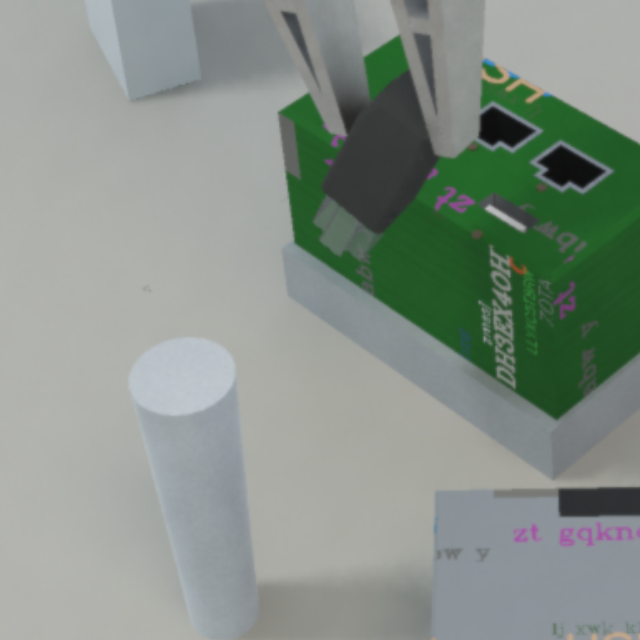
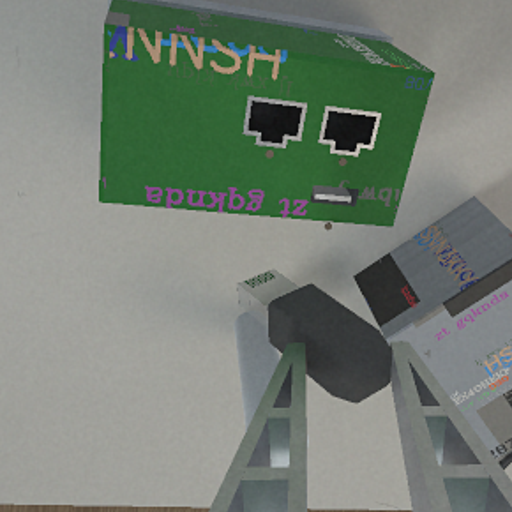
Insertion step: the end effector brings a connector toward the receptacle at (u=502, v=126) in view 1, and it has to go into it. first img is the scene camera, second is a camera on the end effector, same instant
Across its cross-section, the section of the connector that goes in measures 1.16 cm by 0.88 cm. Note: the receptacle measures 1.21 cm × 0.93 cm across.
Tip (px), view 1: (345, 231)
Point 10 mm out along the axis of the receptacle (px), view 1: (500, 87)
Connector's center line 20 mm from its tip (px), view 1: (376, 177)
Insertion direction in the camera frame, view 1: [0.06, 0.79, 0.61]
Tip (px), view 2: (255, 286)
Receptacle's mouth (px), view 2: (275, 118)
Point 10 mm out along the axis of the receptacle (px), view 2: (282, 132)
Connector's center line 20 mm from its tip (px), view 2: (302, 322)
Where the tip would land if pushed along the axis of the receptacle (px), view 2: (254, 280)
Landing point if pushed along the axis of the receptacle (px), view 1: (347, 242)
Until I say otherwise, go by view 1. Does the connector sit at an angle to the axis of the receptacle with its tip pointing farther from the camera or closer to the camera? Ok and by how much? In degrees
18.9° farther
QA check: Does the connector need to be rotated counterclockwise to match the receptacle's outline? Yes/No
No
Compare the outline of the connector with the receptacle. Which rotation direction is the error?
Counterclockwise
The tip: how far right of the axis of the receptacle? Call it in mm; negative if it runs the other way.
-31.8
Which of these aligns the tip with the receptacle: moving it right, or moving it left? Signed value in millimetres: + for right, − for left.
31.8
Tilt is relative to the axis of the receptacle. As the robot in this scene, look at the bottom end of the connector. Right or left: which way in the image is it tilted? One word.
left
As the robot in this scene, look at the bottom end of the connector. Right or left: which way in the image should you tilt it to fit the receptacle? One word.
right
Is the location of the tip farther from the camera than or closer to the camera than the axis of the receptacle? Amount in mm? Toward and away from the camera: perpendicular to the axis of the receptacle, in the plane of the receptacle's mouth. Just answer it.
30.6 mm closer
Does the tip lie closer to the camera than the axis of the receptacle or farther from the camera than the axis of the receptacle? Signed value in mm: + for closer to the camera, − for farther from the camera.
30.6
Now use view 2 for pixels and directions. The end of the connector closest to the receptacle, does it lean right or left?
It leans left.
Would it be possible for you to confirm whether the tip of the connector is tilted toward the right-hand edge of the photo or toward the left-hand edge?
It is tilted toward the left-hand edge.
